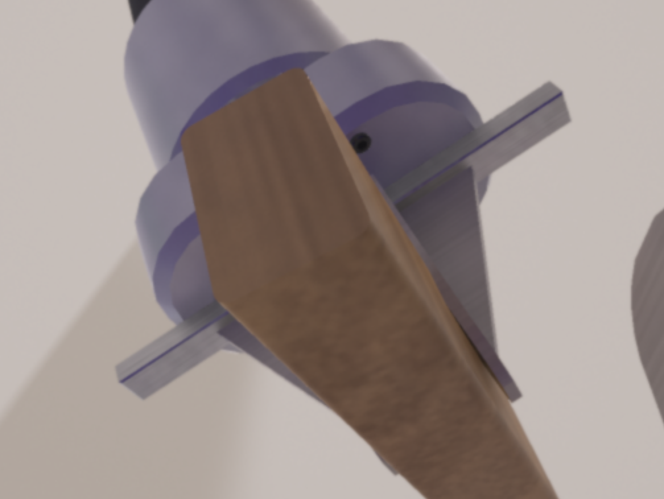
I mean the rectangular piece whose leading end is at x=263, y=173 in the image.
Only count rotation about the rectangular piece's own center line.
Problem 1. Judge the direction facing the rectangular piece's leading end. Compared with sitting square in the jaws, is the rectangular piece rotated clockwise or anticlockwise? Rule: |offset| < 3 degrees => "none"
clockwise
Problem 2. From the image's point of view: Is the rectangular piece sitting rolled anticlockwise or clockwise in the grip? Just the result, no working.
clockwise
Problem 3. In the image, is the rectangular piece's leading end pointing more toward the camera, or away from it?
toward
